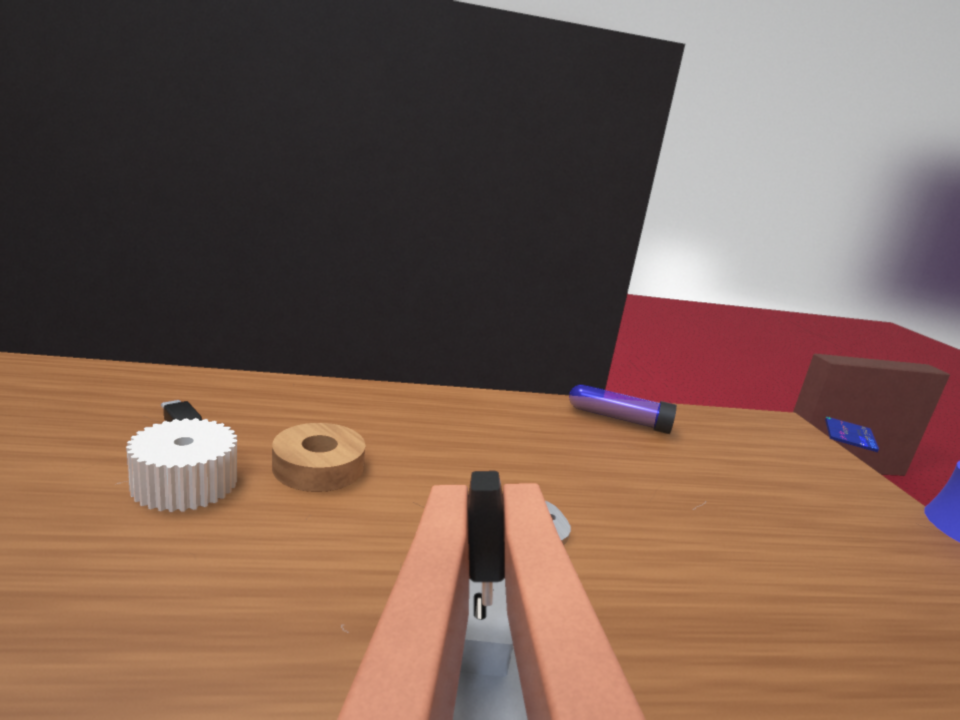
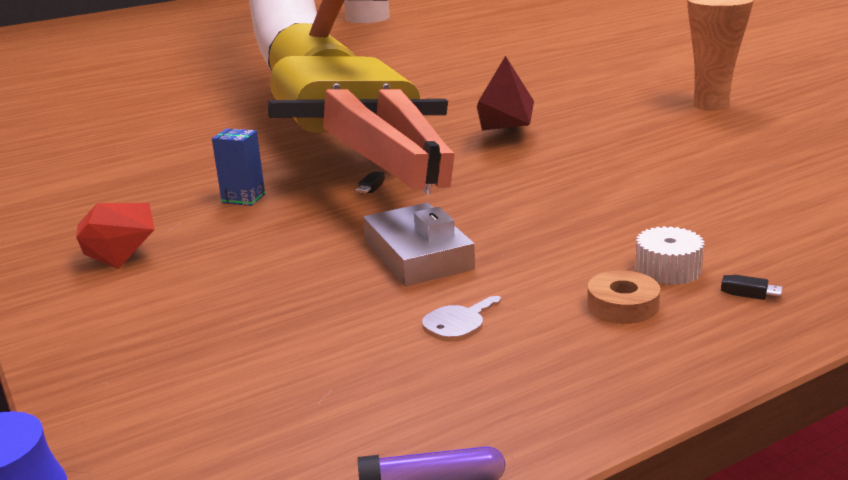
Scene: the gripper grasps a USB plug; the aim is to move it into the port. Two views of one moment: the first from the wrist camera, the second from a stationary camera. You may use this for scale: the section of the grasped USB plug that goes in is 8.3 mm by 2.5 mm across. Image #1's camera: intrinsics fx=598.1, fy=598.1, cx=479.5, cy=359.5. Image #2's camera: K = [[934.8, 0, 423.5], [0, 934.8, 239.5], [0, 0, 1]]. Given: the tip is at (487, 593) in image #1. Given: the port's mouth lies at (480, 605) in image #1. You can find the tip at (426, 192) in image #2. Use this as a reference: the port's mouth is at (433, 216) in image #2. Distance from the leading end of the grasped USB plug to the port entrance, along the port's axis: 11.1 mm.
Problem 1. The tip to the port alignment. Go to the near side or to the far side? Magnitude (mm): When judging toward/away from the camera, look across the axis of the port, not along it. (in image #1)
far side, 8.2 mm
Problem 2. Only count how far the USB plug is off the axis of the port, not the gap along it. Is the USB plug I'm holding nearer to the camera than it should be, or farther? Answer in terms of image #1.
It's nearer than it should be.
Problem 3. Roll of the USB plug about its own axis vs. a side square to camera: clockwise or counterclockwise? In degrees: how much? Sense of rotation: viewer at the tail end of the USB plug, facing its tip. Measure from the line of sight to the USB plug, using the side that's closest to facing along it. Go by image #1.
0 degrees
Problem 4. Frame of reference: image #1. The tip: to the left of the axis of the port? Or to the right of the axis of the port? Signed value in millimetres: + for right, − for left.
1.2
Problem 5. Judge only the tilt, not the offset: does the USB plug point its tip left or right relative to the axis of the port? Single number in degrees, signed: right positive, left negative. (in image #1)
9
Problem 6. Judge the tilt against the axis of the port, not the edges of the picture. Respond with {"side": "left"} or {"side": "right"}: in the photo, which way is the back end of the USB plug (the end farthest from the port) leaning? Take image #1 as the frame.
{"side": "left"}
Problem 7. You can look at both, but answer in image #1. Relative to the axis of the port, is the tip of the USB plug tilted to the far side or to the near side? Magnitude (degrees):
near side, 1 degree
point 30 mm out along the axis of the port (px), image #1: (498, 501)
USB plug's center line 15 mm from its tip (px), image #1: (486, 536)
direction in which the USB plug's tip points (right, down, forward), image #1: [0.02, 0.95, 0.32]
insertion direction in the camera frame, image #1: [-0.14, 0.93, 0.35]
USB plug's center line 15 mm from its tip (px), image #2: (429, 167)
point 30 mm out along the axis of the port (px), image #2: (431, 165)
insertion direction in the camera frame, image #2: [0.05, 0.90, 0.43]
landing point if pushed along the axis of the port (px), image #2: (427, 210)
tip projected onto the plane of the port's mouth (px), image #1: (480, 632)
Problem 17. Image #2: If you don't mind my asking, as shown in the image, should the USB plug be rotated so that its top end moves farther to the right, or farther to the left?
Its top end should move 9° farther to the left.
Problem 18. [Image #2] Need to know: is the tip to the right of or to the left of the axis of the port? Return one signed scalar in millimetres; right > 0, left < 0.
-3.3
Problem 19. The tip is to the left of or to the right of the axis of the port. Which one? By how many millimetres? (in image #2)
left, 3.3 mm
